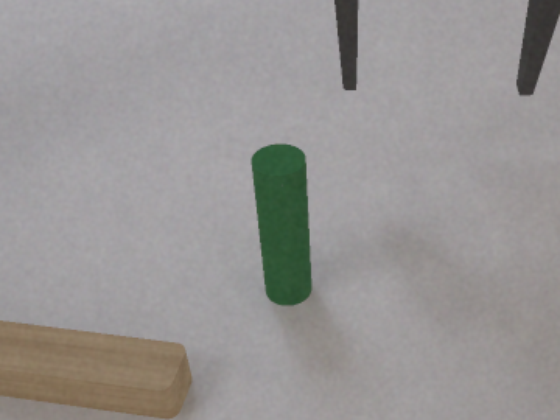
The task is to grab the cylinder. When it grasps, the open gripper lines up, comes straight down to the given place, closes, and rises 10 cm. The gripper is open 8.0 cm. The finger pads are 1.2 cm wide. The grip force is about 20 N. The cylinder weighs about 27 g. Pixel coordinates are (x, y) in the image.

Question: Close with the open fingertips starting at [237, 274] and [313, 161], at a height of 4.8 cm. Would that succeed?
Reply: Yes
